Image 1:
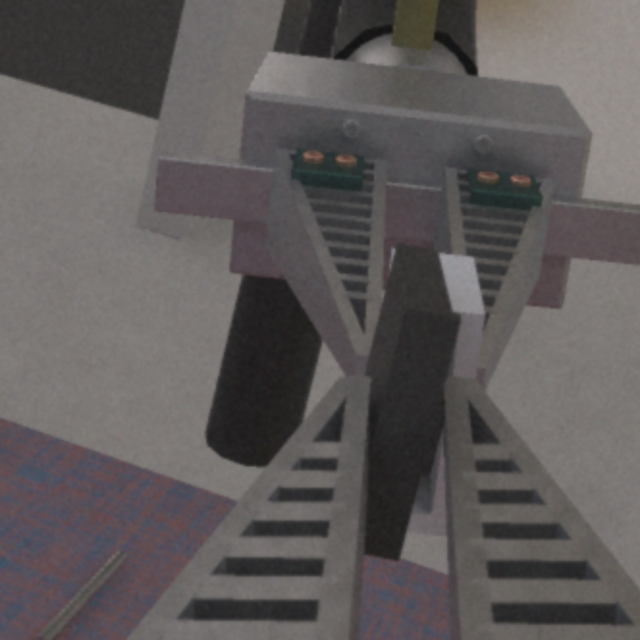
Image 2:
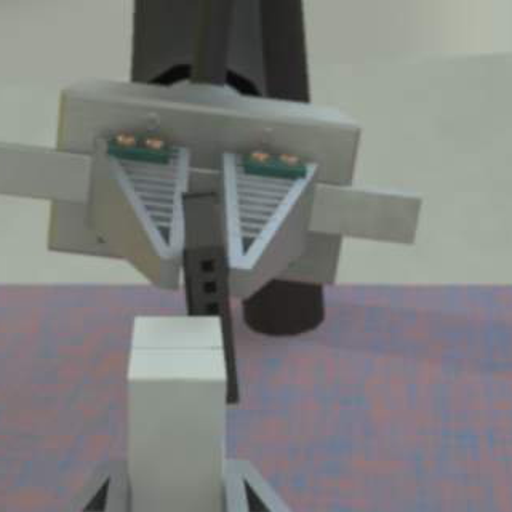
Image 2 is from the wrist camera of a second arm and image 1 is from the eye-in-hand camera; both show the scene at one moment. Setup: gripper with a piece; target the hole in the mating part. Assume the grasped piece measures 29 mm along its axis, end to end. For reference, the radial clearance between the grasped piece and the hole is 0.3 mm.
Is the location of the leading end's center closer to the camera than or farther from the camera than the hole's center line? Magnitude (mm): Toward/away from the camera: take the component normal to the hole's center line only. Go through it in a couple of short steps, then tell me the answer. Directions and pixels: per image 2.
Image 2: leading end at (214, 329), hole at (176, 420)
Image 1: leading end at (393, 344), hole at (422, 424)
Let g be the gap along the axis, d the offset away from image 2's camera, and s the offset to the right in image 2
s ≈ 7.5 mm
In image 2 it looks 16.2 mm out along the axis: 0.49 g - 0.87 d + 0.04 s = 16.2
In image 1 it looks -12.0 mm out along the axis: 0.51 g + 0.83 d - 0.2 s = -12.0
Solving: g = 4.8 mm, d = -15.6 mm
Answer: Closer, 15.6 mm
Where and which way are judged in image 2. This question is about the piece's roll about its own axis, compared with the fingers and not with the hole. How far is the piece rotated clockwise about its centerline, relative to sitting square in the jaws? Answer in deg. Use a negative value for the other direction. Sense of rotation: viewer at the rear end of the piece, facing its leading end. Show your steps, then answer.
Across its leading end, its midline runs from (195, 331) to (232, 327)
Square in the fingers, that would run from (195, 327) to (232, 331)
So it's rolled about 13° clockwise
Answer: +13
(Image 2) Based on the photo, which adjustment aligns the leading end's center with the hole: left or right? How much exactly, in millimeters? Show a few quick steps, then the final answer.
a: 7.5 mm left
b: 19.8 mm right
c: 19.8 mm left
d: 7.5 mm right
Leading end at (214, 329), hole at (176, 420)
Gap along the axis ≈ 4.7 mm
Pushed straight in, it lands at (215, 340)
Its miss has a component of 41.6 px right
Scale that way ≈ 5.58 px/mm
Offset = 41.6 / 5.58 = 7.5 mm
Answer: a
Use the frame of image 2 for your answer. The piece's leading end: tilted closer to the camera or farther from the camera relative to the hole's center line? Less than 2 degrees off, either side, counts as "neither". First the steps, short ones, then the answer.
Leading end at (214, 329)
20 mm back along its center line: (208, 283)
If it were straight, that would be at (210, 290)
The difference has a component of 6.5 px closer to the camera
At about 4.62 px/mm, that's 6.5 / 4.62 = 1.4 mm
Its rear end leans asin(1.4 / 20) = 4° that way, so its leading end points farther from the camera
Answer: Farther
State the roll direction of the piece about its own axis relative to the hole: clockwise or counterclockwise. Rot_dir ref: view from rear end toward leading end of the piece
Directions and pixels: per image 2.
Clockwise
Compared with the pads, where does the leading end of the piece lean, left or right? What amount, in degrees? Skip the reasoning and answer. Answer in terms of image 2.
Right, 3 degrees
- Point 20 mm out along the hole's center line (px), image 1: (427, 499)
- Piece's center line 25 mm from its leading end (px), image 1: (400, 421)
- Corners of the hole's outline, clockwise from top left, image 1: (413, 328), (458, 333), (431, 515), (388, 510)
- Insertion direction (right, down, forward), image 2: [-0.02, 0.29, -0.96]
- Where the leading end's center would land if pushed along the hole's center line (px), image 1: (393, 330)
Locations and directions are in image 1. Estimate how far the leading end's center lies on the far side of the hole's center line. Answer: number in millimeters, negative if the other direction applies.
-16.7
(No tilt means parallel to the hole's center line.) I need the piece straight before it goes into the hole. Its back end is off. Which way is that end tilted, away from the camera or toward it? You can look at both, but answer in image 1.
Toward the camera.
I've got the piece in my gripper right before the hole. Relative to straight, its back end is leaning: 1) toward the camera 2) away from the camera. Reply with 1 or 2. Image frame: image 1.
1
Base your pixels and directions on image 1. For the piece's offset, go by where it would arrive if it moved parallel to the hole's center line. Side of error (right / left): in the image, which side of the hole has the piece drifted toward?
Left
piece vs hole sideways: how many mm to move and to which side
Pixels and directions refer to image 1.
4.1 mm, right
